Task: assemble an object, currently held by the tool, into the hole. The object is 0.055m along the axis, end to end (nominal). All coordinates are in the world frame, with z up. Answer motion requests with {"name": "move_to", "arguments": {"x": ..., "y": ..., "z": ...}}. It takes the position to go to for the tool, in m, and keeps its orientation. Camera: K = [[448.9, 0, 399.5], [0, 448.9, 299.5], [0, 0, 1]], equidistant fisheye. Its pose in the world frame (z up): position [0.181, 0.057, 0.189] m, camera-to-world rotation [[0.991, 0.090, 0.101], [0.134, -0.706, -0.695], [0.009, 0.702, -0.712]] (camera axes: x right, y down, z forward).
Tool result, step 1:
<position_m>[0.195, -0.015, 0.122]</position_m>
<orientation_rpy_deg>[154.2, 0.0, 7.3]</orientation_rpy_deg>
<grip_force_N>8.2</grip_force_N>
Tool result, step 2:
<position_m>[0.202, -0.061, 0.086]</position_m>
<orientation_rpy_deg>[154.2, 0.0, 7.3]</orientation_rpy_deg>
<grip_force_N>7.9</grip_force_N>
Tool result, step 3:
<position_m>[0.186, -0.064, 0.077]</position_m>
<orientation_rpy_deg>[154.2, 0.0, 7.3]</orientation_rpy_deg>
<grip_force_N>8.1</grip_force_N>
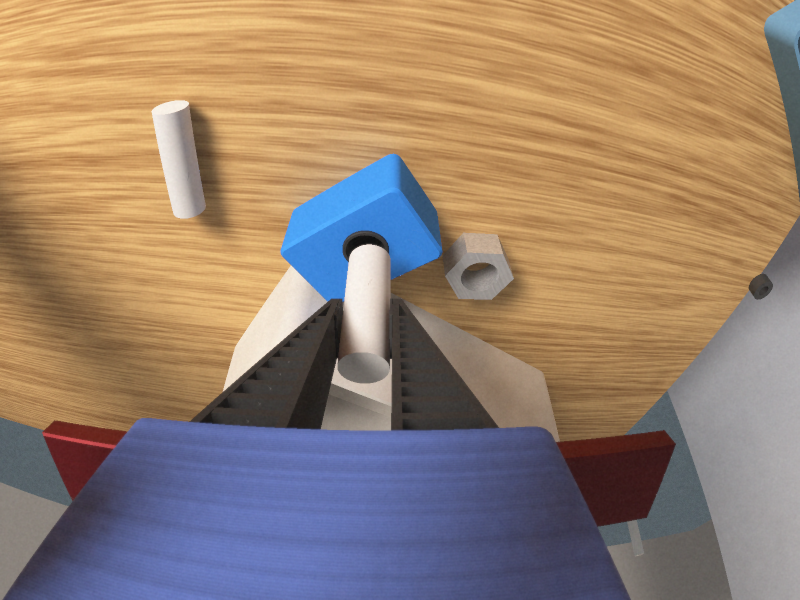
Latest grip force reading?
8.1 N
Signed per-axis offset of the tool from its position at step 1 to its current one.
[-0.009, -0.049, -0.045]
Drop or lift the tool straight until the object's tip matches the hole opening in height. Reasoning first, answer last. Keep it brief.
Now at [0.186, -0.064, 0.077]
Move by [0.000, 0.000, -0.011]
x: 0.186 + 0.000 = 0.186
y: -0.064 + 0.000 = -0.064
z: 0.077 - 0.011 = 0.066
Answer: {"name": "move_to", "arguments": {"x": 0.186, "y": -0.064, "z": 0.066}}
